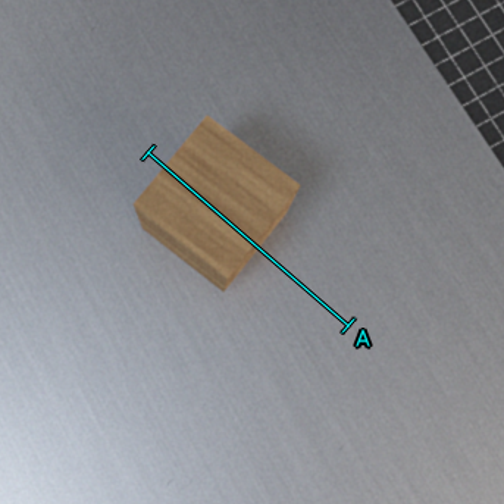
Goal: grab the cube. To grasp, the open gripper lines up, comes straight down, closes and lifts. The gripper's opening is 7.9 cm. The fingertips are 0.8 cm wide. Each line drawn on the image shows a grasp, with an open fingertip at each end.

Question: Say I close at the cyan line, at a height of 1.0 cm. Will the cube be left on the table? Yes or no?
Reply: No
